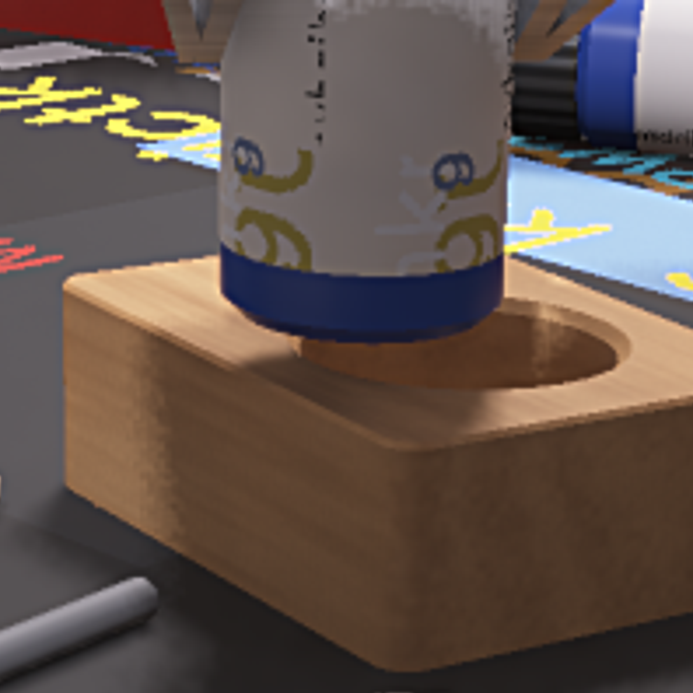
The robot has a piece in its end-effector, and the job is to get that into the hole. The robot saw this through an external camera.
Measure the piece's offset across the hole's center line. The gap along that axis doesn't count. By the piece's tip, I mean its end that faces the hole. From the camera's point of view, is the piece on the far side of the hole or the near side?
The near side

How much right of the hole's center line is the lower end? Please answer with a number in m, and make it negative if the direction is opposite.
-0.0109

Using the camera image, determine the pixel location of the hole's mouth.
[459, 339]

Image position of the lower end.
[361, 309]

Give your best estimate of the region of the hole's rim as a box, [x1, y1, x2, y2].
[299, 296, 619, 385]

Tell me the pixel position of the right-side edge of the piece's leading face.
[483, 314]

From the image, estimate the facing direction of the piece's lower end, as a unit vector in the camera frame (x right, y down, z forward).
[-0.05, 0.91, 0.41]

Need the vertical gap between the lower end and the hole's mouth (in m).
0.0066

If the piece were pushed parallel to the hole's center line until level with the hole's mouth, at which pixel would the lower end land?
[360, 368]

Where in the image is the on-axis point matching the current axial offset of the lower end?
[461, 281]
